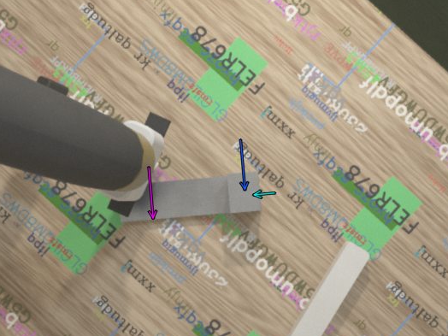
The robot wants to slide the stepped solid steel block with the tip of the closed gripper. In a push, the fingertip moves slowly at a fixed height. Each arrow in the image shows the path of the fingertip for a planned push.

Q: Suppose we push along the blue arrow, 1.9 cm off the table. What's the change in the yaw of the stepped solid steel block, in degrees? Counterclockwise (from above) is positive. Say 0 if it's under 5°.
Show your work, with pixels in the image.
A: The push goes from (240, 139) to (244, 189).
In the image, it goes mostly down.
The center of mass is at (212, 195).
The push's line passes right of the center of mass.
Pushing down, right of the center of mass, turns it clockwise.
Answer: -20
